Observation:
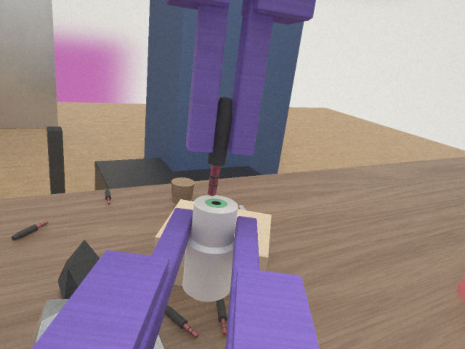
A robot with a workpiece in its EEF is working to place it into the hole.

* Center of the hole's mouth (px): (216, 203)
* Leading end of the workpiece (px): (211, 194)
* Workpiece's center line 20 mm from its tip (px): (218, 147)
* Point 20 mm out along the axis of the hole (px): (221, 155)
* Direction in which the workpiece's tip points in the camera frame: [-0.15, 0.91, 0.39]
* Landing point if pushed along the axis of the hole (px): (210, 203)
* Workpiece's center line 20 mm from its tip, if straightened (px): (217, 145)
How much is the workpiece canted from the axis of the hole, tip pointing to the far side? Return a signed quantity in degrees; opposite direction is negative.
+6
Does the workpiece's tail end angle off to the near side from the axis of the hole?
Yes
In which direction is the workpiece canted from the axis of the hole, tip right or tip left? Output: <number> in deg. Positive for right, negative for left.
-2
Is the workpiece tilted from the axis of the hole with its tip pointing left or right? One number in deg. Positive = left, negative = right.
+2
